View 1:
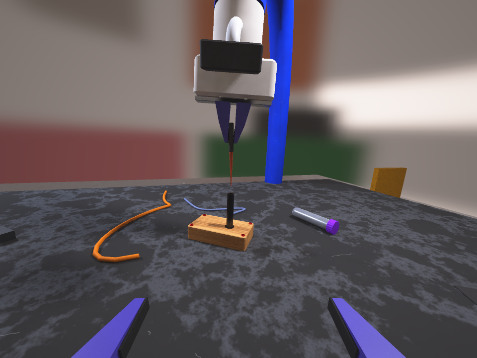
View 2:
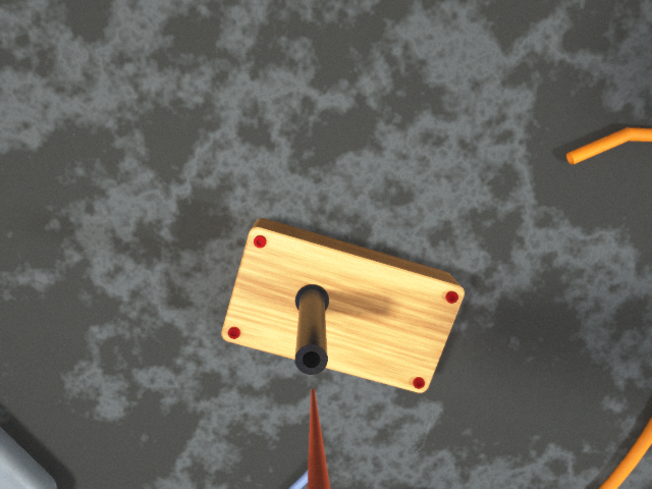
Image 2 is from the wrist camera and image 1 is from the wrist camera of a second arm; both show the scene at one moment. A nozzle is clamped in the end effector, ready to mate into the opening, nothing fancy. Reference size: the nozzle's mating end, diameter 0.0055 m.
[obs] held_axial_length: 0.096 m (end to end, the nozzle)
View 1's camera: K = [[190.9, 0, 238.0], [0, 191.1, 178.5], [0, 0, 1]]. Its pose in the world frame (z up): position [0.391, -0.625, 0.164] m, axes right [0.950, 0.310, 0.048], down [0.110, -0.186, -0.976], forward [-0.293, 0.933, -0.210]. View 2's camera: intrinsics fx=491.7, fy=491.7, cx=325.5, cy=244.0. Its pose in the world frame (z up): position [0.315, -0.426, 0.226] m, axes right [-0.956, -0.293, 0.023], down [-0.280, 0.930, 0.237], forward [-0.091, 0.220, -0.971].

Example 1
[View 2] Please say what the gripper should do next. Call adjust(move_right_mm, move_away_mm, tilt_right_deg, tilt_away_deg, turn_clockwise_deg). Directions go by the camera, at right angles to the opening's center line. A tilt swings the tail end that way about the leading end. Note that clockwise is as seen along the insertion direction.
adjust(-0.6, -5.0, -2, 5, 0)
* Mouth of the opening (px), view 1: (230, 193)
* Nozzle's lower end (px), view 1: (231, 186)
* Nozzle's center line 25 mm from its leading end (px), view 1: (231, 170)
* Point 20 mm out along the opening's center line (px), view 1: (231, 181)
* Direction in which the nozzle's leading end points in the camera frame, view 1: [-0.02, 0.96, 0.29]
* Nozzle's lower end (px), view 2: (312, 390)
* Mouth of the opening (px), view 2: (311, 359)
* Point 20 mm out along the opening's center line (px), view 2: (310, 392)
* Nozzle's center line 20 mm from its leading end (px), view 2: (314, 423)
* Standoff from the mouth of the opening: 10.5 mm
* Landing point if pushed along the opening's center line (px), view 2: (313, 373)
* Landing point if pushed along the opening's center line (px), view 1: (230, 192)

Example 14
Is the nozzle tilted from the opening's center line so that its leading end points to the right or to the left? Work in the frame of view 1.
Right

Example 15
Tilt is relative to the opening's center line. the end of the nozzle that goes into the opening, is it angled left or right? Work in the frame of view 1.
right
